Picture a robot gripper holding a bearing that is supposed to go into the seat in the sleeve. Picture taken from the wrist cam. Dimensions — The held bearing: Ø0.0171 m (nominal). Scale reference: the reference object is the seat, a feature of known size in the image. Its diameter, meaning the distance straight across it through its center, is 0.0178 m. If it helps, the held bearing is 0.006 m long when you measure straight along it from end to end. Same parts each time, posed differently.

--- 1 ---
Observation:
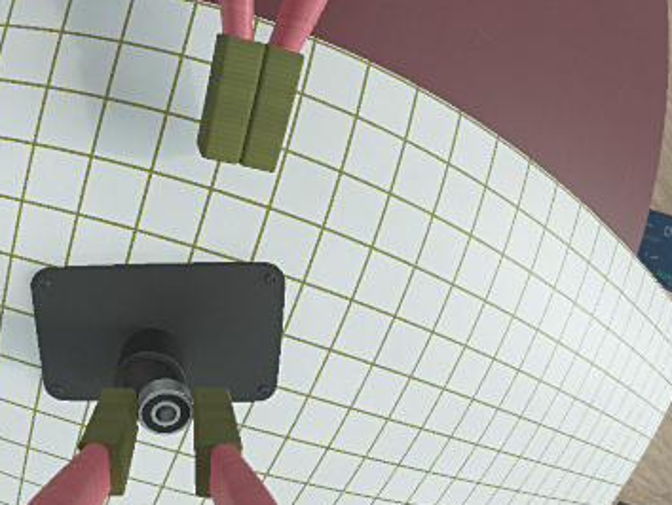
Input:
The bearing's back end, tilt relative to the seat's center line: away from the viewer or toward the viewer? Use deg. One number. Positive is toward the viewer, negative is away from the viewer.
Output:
-3

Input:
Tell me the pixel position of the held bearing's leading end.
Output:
[164, 402]

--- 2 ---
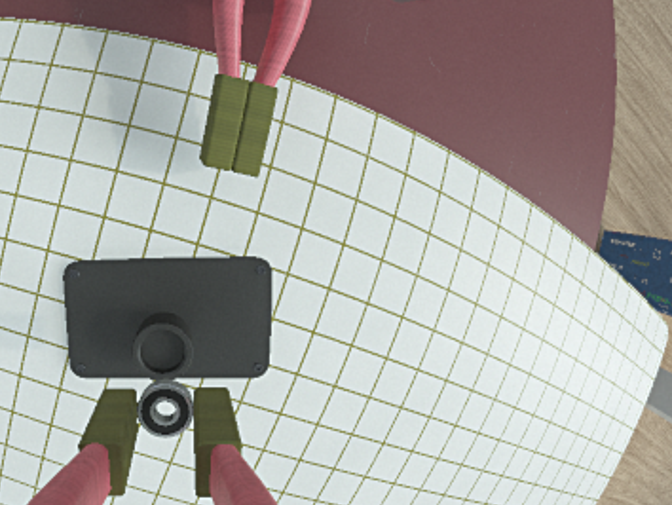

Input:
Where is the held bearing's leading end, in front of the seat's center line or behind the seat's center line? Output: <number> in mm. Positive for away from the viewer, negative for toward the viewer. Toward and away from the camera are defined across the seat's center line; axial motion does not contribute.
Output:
3.5

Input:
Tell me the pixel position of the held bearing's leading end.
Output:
[166, 405]

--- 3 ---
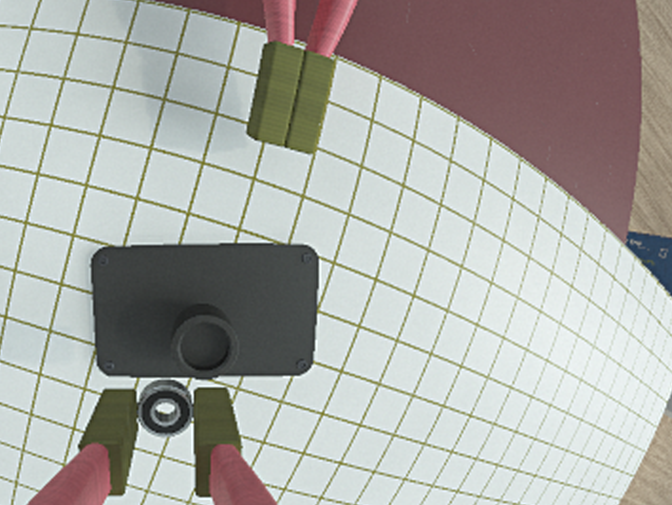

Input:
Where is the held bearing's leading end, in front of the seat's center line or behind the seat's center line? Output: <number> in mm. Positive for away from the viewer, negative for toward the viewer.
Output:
9.6

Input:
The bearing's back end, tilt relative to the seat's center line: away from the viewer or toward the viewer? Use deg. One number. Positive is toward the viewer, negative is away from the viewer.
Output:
0

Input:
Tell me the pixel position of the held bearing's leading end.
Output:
[165, 404]

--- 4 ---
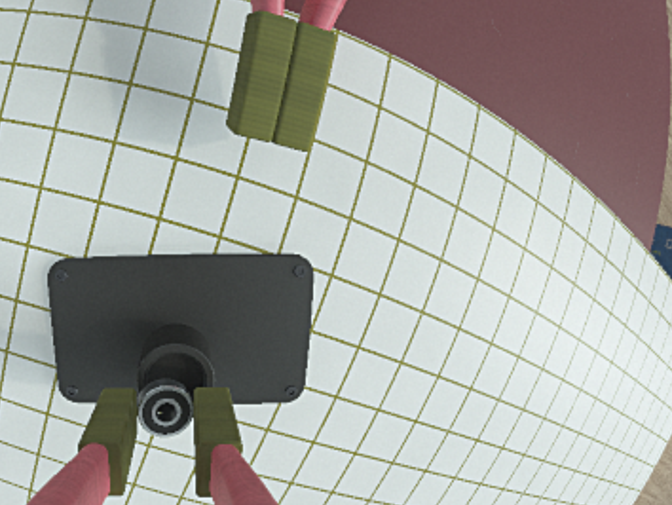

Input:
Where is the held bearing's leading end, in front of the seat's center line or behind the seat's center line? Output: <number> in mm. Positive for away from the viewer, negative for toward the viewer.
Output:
7.2

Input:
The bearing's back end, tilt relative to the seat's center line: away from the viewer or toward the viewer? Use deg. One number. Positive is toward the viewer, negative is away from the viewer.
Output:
4

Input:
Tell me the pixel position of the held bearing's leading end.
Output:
[163, 404]
